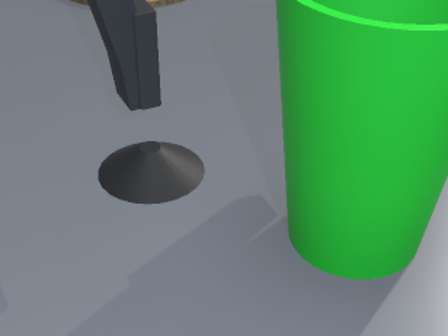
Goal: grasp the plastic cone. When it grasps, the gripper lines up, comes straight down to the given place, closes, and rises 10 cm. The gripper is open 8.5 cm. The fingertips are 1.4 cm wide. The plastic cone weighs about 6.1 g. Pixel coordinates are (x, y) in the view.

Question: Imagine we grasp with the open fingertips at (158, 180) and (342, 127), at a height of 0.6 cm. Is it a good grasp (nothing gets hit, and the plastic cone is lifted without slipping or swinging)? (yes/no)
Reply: no
